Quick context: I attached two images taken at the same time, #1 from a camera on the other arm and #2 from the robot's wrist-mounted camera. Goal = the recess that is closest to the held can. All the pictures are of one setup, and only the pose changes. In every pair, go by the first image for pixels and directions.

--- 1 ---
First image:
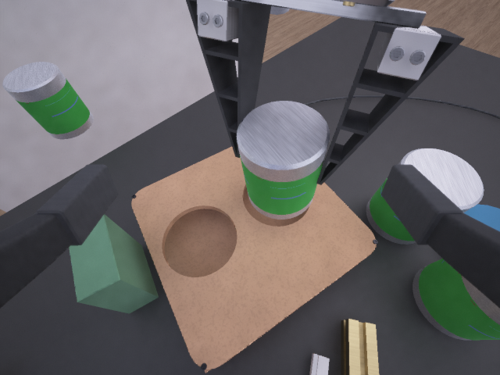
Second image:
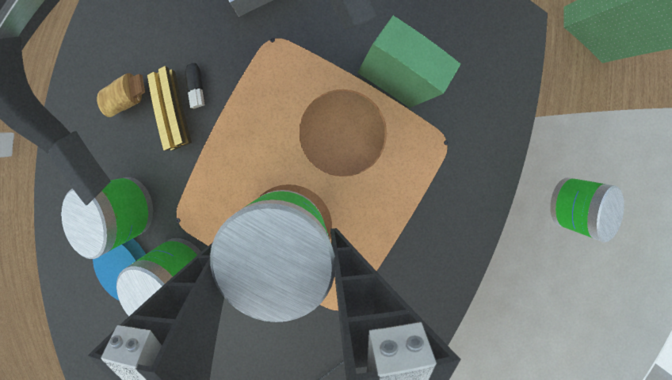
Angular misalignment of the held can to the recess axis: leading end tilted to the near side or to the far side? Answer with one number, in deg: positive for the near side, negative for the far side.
-3
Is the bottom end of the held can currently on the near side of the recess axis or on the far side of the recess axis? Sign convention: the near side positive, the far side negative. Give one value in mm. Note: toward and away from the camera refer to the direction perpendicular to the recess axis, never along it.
1.0
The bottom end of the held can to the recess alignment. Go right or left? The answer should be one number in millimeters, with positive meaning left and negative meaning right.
3.1
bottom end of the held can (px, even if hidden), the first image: (280, 190)
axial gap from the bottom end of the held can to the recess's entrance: 11.2 mm

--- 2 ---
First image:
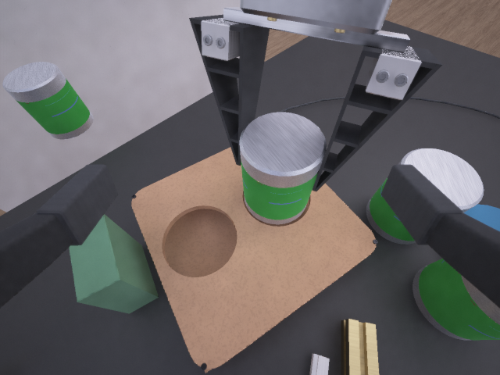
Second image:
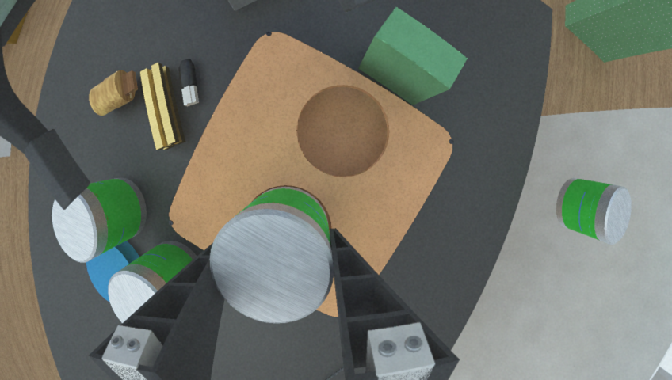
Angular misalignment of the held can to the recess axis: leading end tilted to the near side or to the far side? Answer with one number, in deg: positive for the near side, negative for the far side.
0
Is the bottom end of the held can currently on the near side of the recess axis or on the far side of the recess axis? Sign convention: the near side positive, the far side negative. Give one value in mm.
1.8
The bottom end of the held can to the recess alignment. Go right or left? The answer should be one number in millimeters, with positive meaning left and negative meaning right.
-0.7
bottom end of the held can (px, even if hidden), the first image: (275, 196)
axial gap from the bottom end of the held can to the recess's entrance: 0.2 mm

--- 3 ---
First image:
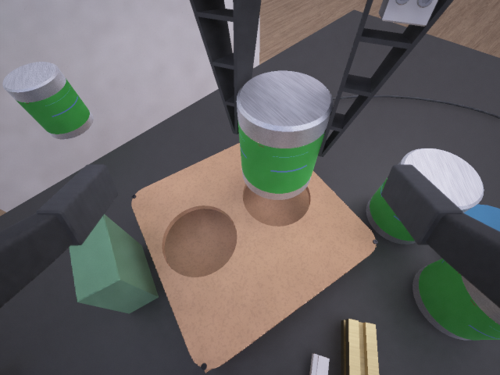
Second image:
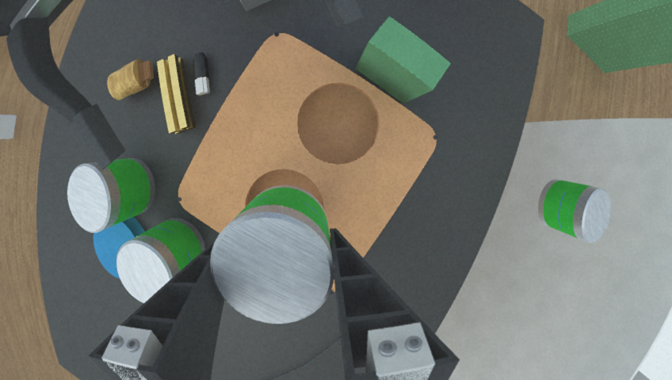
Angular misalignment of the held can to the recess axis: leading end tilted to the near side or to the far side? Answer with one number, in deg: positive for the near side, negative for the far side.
1
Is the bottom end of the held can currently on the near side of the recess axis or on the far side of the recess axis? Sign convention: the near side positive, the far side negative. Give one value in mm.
-7.0
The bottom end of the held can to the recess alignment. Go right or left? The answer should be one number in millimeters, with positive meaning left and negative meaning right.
-2.7
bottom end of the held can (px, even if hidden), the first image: (276, 172)
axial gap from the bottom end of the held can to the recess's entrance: 26.8 mm

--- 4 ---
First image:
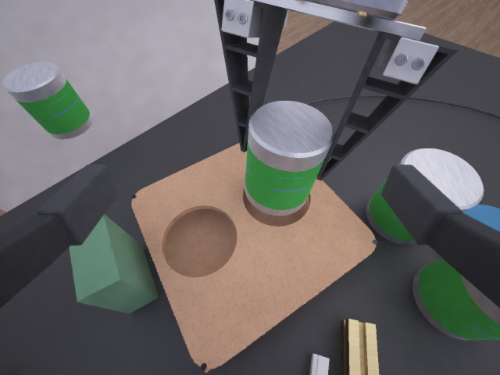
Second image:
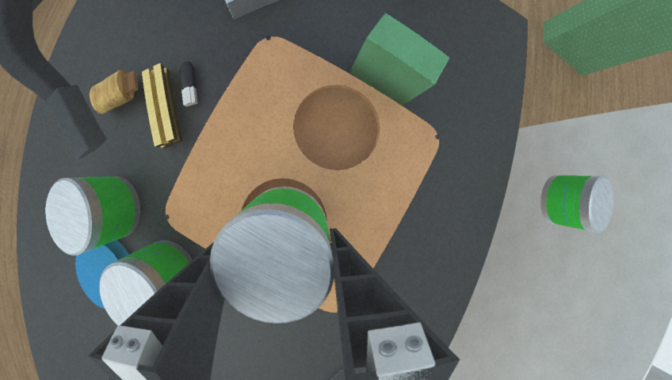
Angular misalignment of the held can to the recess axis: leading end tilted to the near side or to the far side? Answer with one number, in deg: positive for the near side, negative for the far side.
4
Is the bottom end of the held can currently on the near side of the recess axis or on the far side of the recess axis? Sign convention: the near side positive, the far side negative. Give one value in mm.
-3.3
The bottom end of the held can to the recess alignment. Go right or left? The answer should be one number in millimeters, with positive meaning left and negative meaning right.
-1.2
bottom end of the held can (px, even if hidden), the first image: (275, 189)
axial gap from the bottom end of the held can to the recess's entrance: 4.8 mm

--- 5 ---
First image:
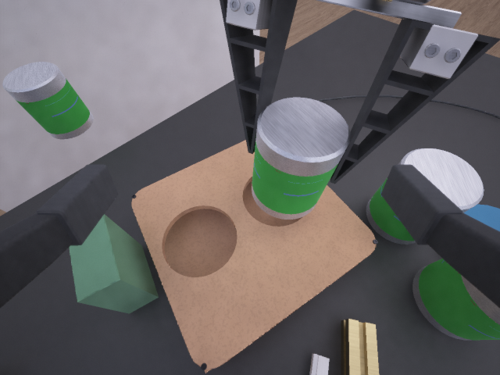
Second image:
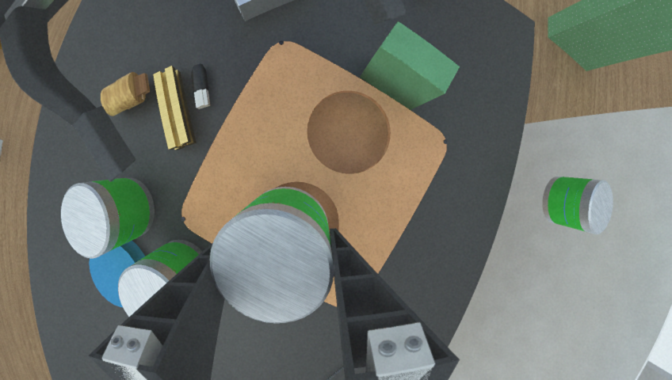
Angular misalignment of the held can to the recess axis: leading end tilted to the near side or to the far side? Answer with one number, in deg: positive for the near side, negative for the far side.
2
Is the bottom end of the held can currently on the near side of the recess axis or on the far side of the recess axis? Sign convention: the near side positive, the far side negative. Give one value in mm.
2.6
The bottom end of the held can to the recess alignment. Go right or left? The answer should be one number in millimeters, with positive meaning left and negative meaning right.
6.7
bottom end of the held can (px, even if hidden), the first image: (284, 190)
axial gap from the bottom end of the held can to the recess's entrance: 13.9 mm

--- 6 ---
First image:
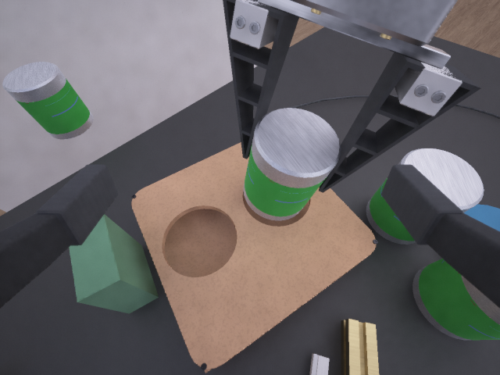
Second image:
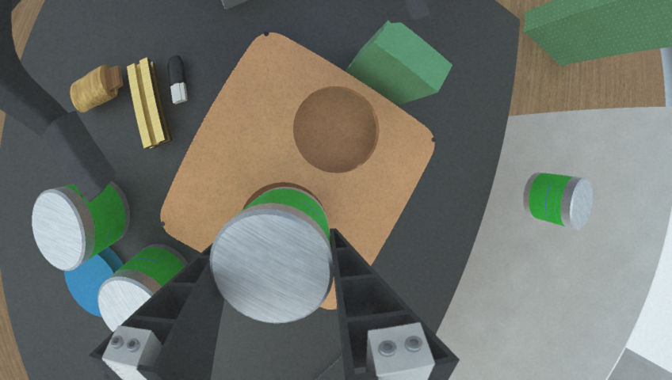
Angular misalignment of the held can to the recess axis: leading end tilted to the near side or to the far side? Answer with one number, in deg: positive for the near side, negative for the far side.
-2
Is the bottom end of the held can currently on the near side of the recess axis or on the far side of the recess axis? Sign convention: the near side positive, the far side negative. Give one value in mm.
-0.6
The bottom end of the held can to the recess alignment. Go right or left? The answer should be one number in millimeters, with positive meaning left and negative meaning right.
-2.1
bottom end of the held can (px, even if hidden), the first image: (274, 191)
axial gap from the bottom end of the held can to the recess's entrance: 4.6 mm
